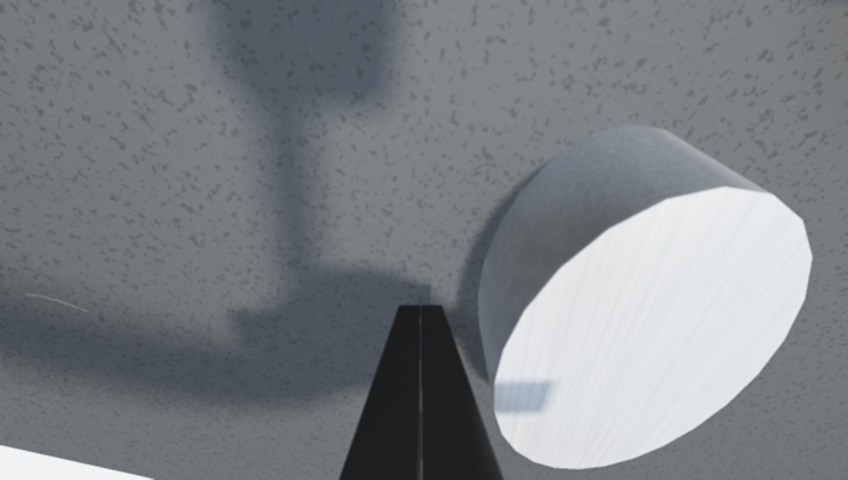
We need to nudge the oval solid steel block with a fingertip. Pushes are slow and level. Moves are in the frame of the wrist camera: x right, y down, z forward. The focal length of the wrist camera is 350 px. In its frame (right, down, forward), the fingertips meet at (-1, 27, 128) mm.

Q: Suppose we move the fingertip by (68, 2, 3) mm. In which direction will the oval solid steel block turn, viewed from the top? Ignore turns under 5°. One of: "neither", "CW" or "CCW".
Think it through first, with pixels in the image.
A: The push goes from (420, 313) to (602, 317).
In the image, it goes mostly right.
The center of mass is at (599, 330). Projected to the push's height, it's at (592, 316).
The push's line passes through the center of mass.
Pushing right, through the center of mass, slides it with almost no turn.
Answer: neither

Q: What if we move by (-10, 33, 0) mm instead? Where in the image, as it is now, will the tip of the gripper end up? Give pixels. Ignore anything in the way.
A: (393, 404)

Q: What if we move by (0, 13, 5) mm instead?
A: (420, 344)

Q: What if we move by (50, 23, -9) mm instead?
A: (568, 387)

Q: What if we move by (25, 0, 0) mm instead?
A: (489, 313)

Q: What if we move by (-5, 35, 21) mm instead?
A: (408, 385)

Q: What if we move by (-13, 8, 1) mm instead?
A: (384, 333)
